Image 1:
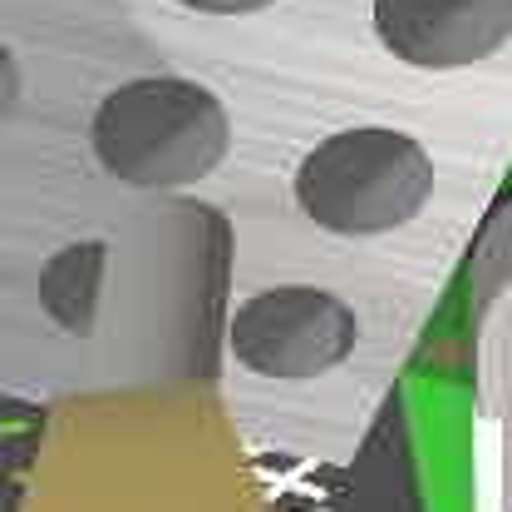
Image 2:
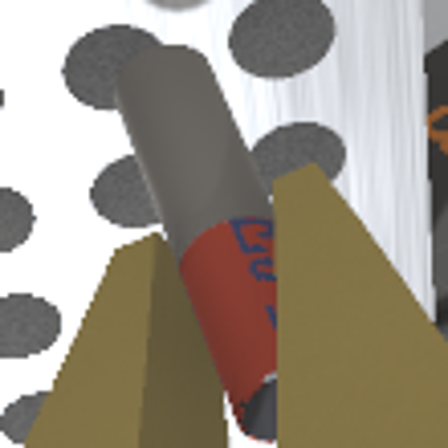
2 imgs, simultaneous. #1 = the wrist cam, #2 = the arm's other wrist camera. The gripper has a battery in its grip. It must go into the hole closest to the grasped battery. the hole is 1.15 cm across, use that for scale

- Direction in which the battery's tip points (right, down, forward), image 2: [-0.24, -0.71, 0.66]
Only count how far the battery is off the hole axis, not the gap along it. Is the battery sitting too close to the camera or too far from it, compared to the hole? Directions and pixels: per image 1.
Too far
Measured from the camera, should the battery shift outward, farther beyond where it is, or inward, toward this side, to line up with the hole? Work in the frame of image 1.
Inward
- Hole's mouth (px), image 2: (115, 68)
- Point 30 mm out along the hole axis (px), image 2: (150, 264)
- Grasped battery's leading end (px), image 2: (162, 82)
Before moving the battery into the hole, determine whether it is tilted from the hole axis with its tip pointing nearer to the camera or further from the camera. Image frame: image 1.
Nearer
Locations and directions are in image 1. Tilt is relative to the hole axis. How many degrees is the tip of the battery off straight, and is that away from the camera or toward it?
6°, toward the camera
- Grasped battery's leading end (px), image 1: (172, 234)
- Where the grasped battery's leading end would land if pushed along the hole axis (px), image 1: (172, 181)
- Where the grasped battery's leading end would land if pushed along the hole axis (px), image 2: (153, 42)
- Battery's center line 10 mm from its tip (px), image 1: (159, 326)
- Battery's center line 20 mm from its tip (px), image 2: (217, 215)
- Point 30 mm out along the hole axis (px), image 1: (154, 390)
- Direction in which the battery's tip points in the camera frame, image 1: [0.14, -0.81, 0.57]
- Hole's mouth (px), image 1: (160, 133)
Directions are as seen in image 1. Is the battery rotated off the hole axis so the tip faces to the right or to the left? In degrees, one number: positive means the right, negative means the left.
5
